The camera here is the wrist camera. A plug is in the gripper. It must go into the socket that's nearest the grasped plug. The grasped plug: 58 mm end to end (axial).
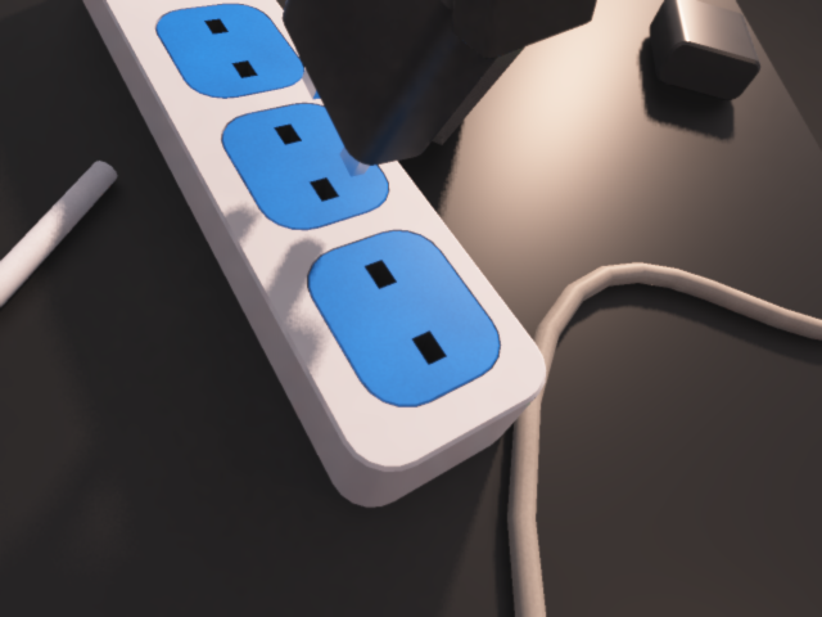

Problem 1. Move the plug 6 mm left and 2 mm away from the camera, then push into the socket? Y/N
No. Swing the plug's tail end 14.1 degrees left and 11.8 degrees away from the camera, pivoting on its tip. Then make that move, and push it straight in.
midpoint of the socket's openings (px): (305, 160)
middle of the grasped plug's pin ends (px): (332, 127)
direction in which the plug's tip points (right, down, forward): [-0.43, 0.33, 0.84]
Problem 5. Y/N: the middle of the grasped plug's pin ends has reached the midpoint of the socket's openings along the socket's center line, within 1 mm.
no
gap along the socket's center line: 14 mm
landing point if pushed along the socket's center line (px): (328, 168)
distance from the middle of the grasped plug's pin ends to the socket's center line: 6 mm
